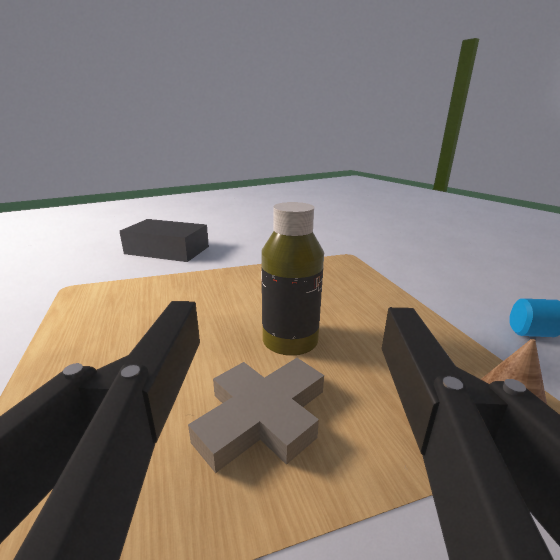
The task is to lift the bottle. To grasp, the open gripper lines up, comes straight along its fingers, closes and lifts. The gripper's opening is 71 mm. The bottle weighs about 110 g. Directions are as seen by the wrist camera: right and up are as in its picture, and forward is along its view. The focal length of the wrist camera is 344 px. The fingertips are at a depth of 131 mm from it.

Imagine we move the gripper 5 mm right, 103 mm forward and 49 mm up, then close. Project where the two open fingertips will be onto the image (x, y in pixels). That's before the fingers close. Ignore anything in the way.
(240, 232) and (345, 234)

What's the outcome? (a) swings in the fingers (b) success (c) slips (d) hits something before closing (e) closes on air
c

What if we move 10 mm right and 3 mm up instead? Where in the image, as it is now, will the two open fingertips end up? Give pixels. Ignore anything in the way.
(224, 315) and (411, 321)

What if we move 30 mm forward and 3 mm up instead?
(213, 309) and (365, 313)
